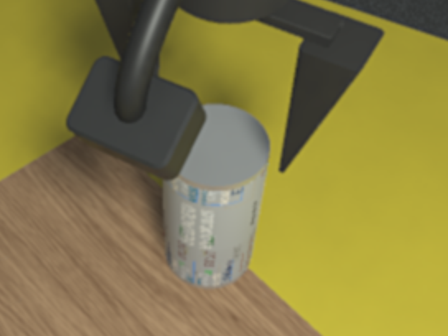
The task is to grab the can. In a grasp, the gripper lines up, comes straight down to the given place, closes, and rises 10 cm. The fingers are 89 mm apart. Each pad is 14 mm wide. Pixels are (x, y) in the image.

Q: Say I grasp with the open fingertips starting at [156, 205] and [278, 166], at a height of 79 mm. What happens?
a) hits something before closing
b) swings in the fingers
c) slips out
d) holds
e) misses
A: d
